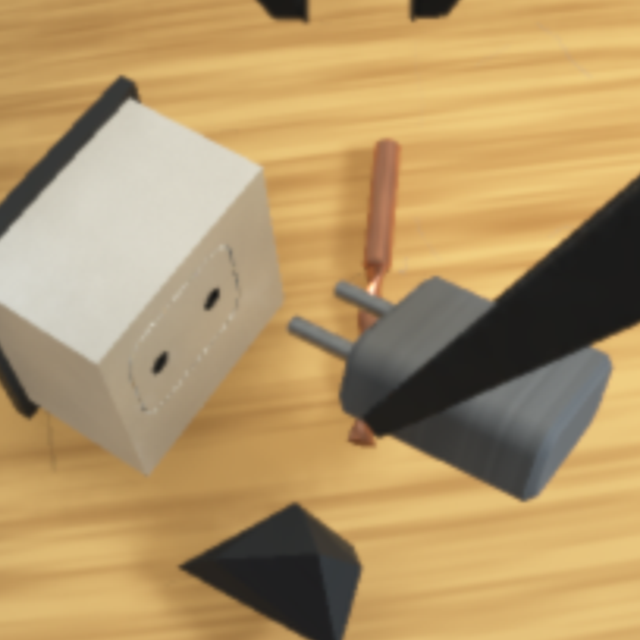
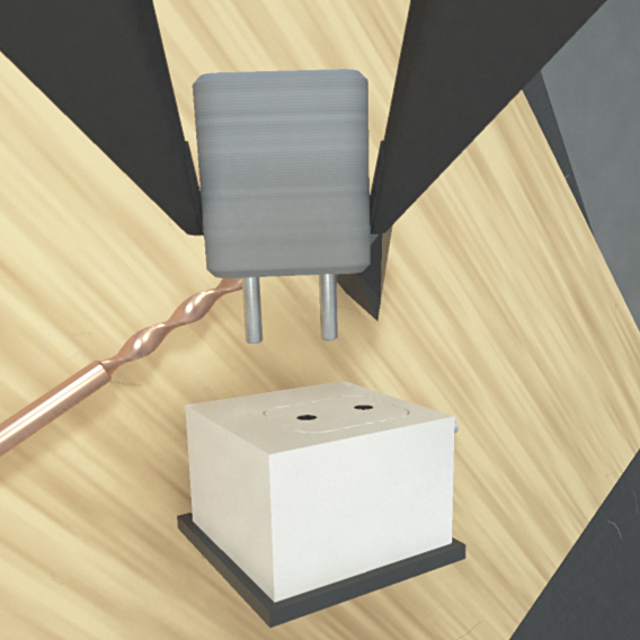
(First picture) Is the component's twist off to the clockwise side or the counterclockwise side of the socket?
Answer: clockwise
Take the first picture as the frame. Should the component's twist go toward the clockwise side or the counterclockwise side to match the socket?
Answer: counterclockwise
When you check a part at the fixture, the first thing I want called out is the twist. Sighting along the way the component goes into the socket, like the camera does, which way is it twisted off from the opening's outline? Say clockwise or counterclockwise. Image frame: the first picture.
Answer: clockwise
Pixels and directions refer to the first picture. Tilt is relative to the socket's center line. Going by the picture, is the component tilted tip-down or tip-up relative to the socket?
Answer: tip-down
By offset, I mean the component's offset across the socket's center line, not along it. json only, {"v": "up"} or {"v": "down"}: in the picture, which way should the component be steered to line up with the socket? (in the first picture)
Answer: {"v": "down"}
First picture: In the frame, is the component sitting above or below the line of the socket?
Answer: Above
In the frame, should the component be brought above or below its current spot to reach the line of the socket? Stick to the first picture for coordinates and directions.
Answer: Below
